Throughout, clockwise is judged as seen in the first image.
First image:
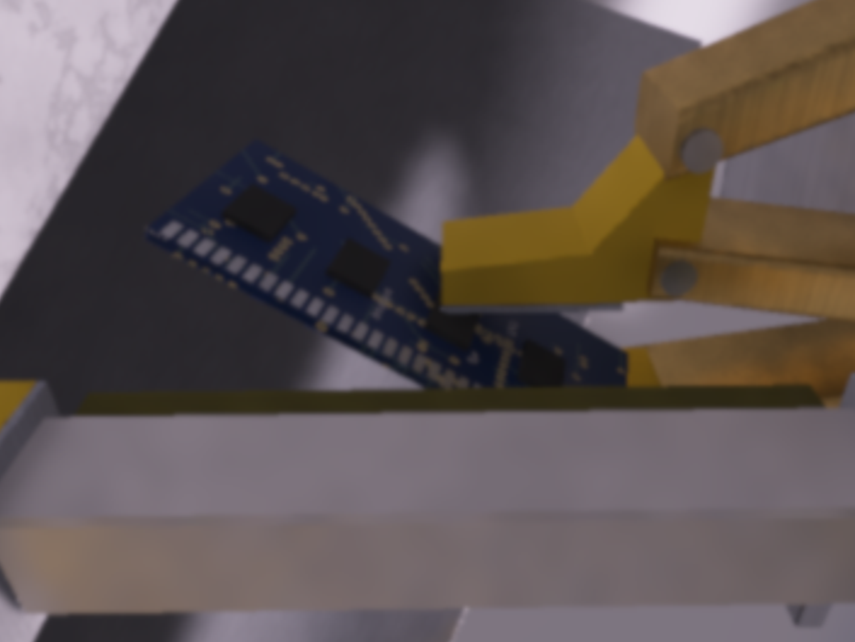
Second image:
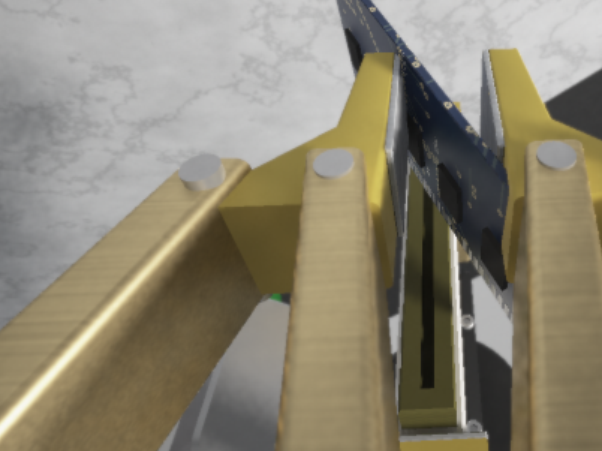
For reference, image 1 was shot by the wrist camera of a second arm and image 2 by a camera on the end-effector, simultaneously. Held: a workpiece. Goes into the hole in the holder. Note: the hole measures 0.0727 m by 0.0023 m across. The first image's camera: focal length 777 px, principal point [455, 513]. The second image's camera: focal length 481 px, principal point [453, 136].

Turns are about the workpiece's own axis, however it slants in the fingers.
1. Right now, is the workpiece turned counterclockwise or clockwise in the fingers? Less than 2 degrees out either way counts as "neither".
Clockwise

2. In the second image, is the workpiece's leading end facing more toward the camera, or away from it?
Away

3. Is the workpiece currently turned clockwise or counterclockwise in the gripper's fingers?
Clockwise
